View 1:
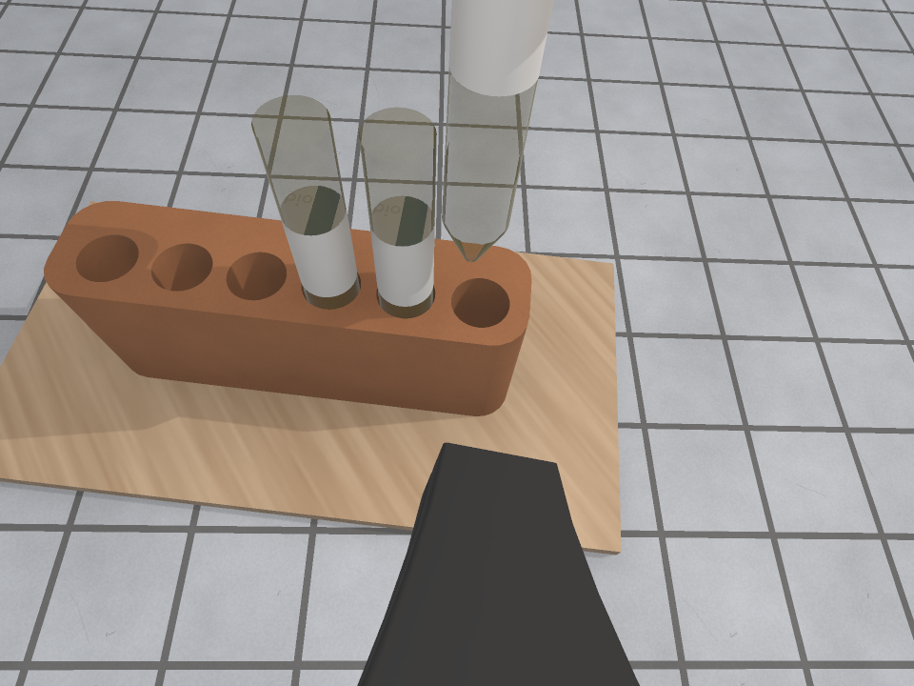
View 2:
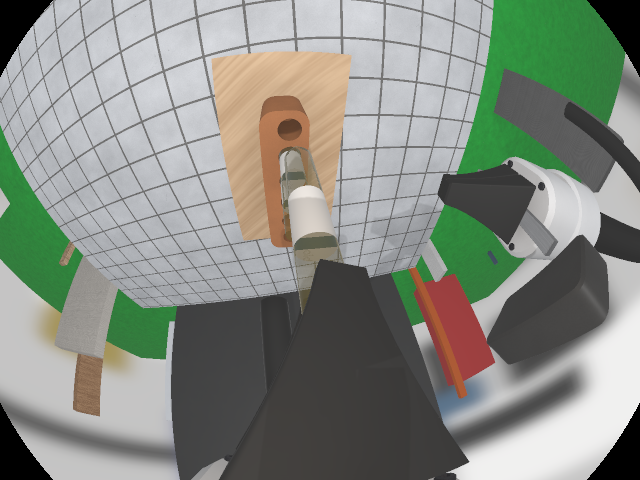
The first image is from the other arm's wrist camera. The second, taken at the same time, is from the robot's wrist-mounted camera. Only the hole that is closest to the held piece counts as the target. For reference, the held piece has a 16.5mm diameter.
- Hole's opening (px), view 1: [480, 302]
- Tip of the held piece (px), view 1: [471, 255]
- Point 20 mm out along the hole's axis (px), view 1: [486, 262]
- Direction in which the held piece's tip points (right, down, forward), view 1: [-0.06, 0.49, 0.87]
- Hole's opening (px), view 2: [289, 129]
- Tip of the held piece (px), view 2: [296, 149]
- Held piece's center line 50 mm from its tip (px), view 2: [305, 194]
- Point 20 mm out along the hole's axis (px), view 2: [291, 140]
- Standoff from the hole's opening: 25 mm
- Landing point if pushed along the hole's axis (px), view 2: [292, 135]
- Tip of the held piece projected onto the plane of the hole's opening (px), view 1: [465, 307]
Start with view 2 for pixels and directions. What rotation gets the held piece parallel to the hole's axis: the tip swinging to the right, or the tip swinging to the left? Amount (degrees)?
Left, 1°
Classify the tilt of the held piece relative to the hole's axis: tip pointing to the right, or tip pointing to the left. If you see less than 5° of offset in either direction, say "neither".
neither
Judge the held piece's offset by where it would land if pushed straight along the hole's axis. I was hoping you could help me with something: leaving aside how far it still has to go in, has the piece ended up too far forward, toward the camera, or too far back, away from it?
back
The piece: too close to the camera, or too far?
Too far
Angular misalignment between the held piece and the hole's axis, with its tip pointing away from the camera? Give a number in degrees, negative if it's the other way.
0
